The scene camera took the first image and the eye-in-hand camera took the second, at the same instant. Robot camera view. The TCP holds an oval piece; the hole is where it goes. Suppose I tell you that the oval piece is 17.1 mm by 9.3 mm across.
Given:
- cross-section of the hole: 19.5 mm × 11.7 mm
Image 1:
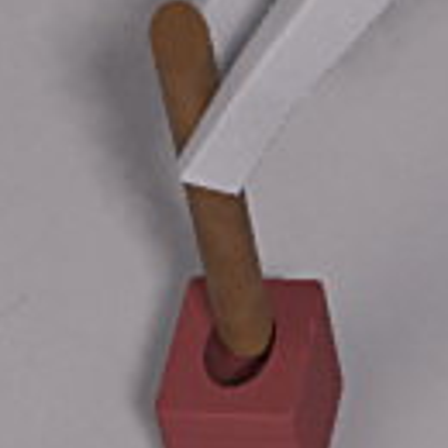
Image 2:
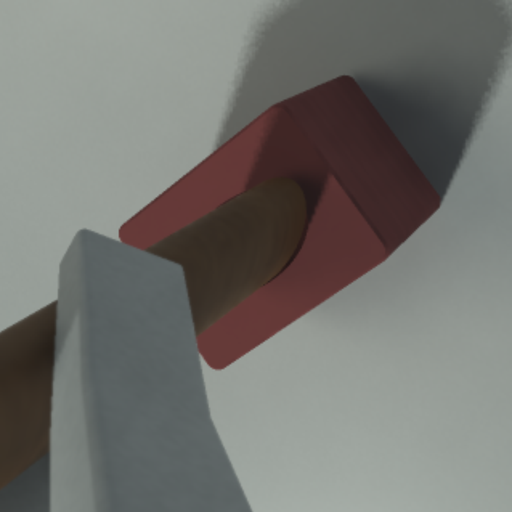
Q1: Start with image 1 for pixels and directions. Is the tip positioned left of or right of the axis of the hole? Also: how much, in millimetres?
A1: 1.6 mm right

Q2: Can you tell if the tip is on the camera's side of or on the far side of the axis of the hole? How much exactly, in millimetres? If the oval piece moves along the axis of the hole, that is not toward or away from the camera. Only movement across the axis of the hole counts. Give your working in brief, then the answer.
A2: Image 1: tip at [244, 320], hole at [239, 344]
Image 2: tip at [261, 234], hole at [245, 242]
Let g be the gap along the axis, d the offset away from image 1's camera, and s the offset to the right in image 1
s ≈ 1.6 mm
In image 1 it looks 3.7 mm out along the axis: 0.69 g + 0.72 d = 3.7
In image 2 it looks -2.1 mm out along the axis: 0.48 g - 0.81 d - 0.34 s = -2.1
Solving: g = 2.1 mm, d = 3.2 mm
So: 3.2 mm to the far side

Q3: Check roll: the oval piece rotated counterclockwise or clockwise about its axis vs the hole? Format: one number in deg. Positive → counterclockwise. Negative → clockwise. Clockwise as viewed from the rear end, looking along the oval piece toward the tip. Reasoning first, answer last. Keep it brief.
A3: Across its tip, its midline runs from [216, 326] to [271, 314]
Matched to the hole, that would run from [217, 319] to [271, 321]
So it's rolled about 19° counterclockwise
So: 19
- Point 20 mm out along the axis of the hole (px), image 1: [220, 261]
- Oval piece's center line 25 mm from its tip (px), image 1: [220, 215]
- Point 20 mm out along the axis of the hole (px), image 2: [174, 290]
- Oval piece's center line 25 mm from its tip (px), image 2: [169, 296]
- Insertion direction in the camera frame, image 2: [0.41, -0.21, 0.89]
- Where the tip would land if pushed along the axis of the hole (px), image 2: [267, 230]
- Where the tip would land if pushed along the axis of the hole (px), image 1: [245, 328]

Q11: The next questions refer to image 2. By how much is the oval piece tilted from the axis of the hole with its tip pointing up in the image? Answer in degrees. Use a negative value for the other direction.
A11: 0

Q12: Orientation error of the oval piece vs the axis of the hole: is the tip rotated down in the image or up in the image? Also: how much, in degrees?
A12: 0°

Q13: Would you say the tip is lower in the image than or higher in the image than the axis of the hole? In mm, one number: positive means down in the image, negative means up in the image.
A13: -2.0

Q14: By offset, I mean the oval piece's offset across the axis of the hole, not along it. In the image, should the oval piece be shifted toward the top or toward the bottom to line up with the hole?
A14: Toward the bottom
